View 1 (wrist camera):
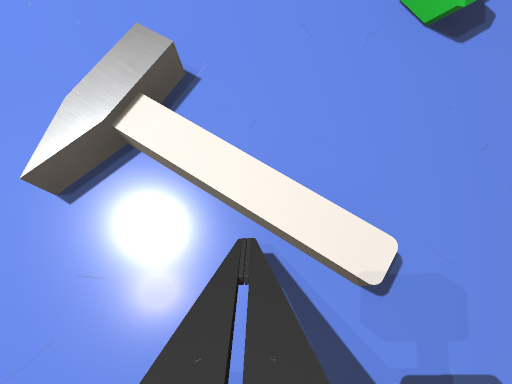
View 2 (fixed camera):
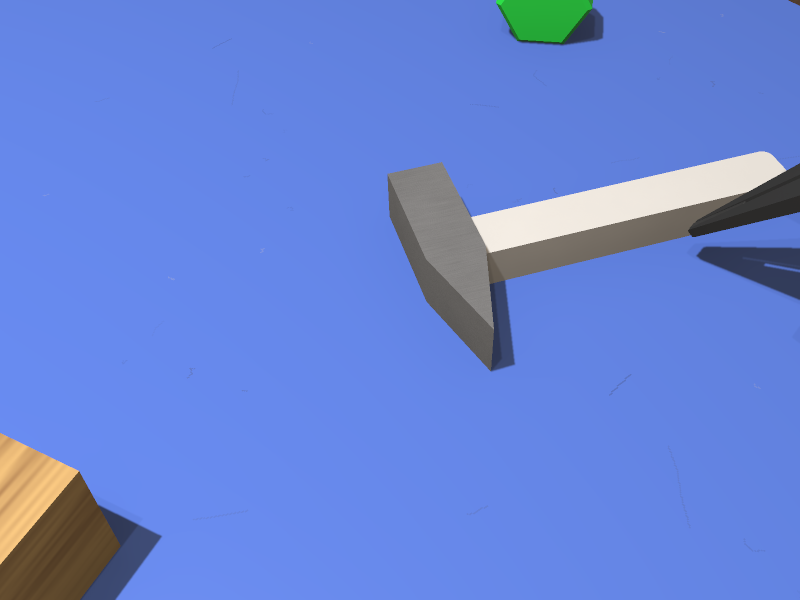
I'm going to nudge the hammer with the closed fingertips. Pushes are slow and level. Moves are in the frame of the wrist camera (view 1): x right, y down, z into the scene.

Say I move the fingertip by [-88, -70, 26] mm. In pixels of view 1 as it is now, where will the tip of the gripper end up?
[110, 124]

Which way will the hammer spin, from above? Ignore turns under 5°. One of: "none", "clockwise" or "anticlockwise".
none
